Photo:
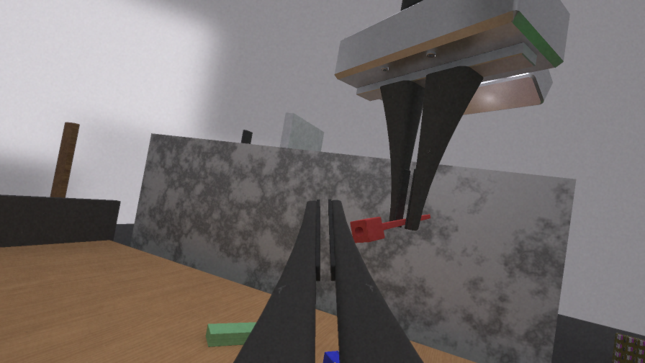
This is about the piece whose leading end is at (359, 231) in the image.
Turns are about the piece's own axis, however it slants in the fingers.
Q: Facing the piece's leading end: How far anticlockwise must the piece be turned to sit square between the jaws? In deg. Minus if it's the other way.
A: -15
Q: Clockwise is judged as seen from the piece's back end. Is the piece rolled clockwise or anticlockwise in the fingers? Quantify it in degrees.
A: clockwise, 15°
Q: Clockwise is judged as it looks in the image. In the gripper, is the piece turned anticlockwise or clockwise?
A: anticlockwise
